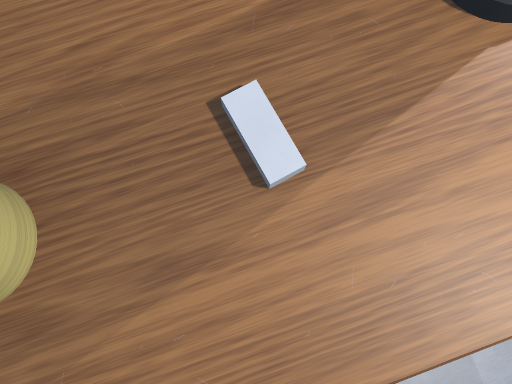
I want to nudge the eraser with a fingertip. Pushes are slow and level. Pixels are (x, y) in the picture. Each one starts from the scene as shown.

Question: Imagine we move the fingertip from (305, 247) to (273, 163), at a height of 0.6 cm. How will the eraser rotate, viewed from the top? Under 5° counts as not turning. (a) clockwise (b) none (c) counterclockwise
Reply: b

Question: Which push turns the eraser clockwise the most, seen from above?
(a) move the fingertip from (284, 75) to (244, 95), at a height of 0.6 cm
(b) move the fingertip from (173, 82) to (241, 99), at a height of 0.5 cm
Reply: (b)

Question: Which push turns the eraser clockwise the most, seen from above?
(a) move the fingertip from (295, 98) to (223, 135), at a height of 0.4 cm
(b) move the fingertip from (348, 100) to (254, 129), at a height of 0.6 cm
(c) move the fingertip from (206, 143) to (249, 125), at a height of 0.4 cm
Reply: (c)
